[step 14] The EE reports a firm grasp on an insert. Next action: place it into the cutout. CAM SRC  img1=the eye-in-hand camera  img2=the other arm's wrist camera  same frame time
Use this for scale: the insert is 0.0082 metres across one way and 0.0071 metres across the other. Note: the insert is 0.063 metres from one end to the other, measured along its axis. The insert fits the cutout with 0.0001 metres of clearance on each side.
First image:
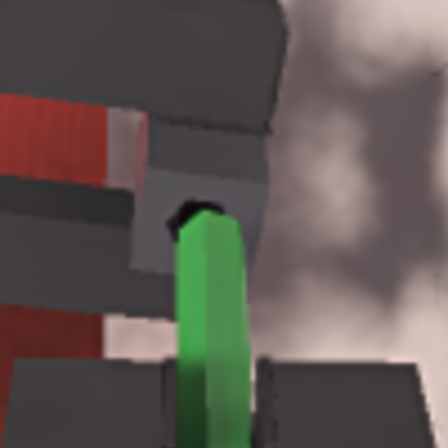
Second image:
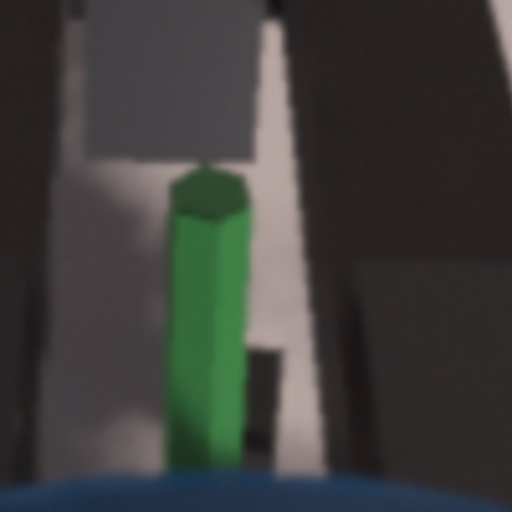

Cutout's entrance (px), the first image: (199, 227)
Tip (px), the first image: (211, 239)
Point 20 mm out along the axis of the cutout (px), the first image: (201, 310)
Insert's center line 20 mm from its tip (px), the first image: (213, 326)
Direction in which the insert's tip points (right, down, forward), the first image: [-0.02, -0.53, 0.85]
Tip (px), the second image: (210, 190)
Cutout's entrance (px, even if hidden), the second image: (168, 103)
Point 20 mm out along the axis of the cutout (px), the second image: (162, 272)
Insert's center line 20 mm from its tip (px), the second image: (204, 350)
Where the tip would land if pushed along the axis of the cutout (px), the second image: (215, 99)
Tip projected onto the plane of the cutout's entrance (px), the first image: (209, 198)
